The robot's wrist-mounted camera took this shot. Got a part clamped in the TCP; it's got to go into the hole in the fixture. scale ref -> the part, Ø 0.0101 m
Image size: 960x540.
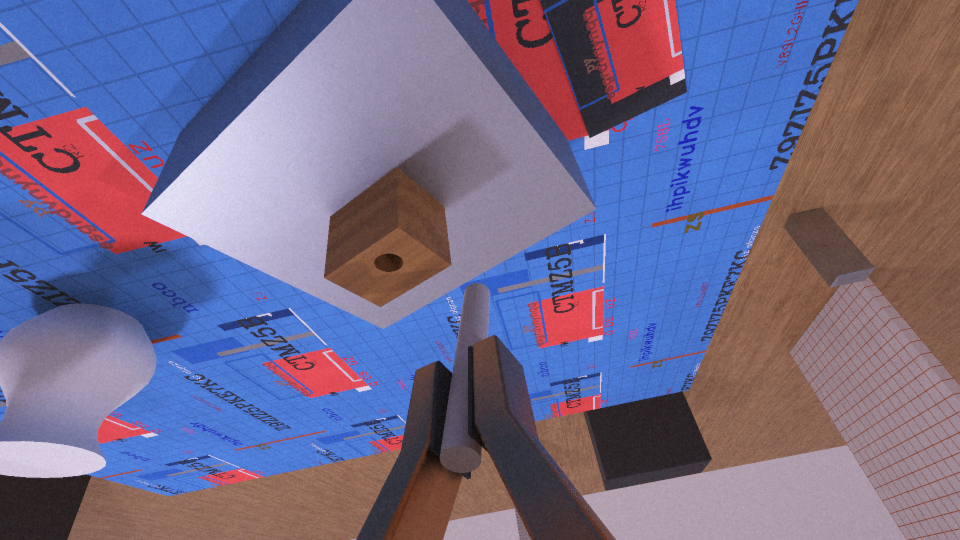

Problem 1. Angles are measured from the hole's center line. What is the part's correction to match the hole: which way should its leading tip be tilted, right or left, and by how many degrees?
Left, 11 degrees
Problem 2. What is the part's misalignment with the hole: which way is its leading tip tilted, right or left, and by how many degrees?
Right, 11 degrees
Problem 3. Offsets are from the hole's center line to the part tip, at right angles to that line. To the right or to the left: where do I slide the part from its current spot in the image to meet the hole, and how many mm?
To the left, 33 mm
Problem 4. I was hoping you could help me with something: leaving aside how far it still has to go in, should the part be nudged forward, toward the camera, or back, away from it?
forward
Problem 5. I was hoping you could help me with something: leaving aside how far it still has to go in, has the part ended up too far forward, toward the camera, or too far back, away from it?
back
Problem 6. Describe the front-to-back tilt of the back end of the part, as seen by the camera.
Leaning toward the camera
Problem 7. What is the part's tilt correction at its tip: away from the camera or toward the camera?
The tip needs 22° toward the camera.
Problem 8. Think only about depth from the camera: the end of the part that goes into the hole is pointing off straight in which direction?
Away from the camera
